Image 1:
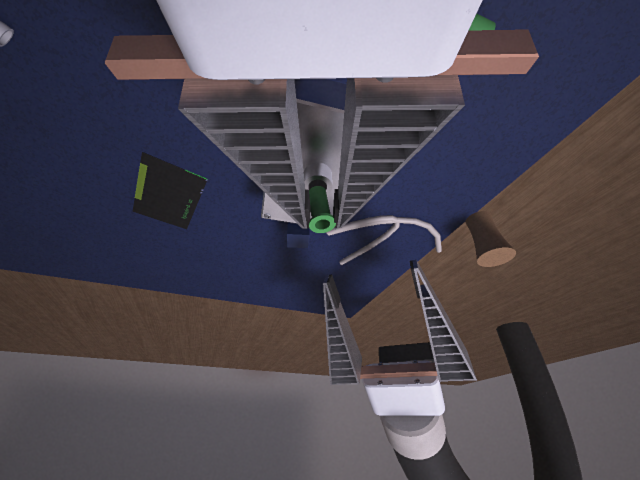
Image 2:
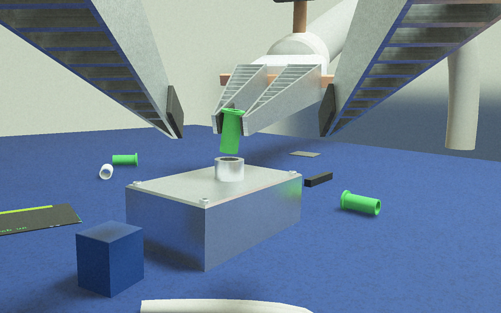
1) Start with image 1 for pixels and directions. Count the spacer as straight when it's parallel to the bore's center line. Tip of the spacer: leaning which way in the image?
Left

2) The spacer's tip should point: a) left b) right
b
